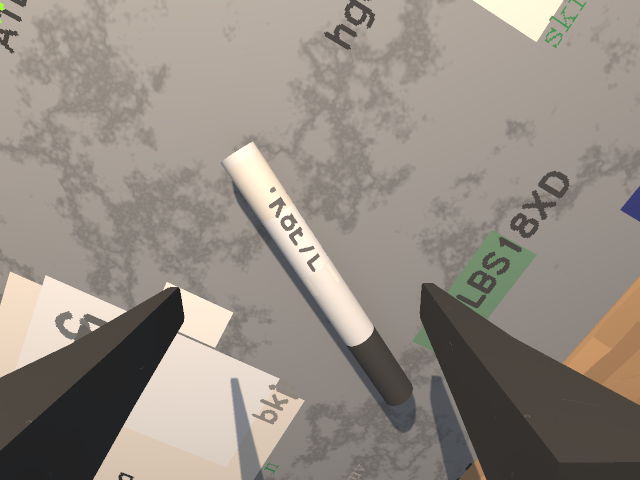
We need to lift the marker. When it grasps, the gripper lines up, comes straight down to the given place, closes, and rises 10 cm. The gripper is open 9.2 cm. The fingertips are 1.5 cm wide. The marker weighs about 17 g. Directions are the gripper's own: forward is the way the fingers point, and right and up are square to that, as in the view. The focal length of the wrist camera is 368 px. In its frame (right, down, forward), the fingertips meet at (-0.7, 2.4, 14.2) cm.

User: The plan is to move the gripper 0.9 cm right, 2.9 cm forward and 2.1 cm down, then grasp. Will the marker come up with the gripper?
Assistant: Yes.

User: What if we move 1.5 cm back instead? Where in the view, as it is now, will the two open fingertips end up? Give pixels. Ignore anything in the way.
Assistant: (166, 323) and (431, 319)

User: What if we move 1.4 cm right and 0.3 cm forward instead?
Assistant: (219, 298) and (453, 294)
